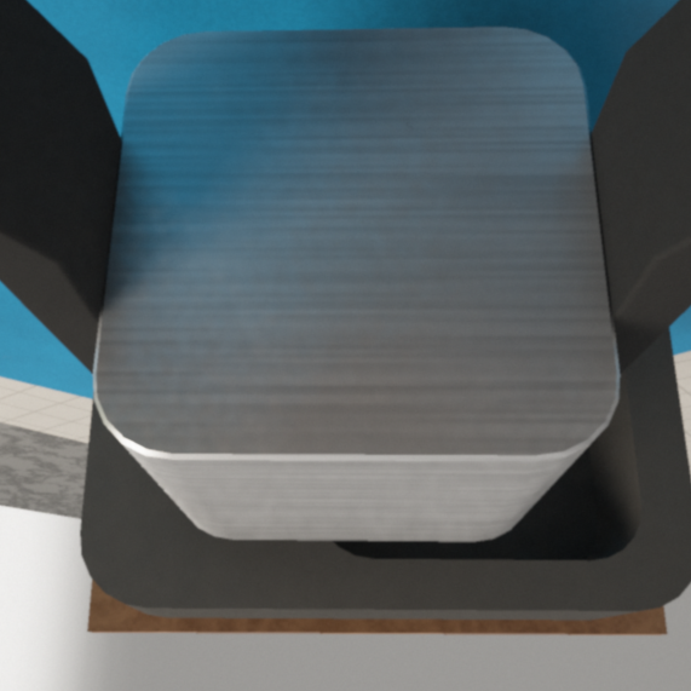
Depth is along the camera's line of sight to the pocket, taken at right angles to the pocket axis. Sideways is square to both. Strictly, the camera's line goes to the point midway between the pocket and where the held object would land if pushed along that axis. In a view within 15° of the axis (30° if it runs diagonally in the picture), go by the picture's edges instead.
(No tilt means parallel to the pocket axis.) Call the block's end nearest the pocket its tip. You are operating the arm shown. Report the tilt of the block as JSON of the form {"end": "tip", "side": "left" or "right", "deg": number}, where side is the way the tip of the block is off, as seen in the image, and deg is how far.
{"end": "tip", "side": "right", "deg": 5}
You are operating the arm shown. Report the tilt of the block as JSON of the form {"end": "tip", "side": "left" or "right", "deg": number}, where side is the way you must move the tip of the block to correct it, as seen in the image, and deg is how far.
{"end": "tip", "side": "left", "deg": 5}
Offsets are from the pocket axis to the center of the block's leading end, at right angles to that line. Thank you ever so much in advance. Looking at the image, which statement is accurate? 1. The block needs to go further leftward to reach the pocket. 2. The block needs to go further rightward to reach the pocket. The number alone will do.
2
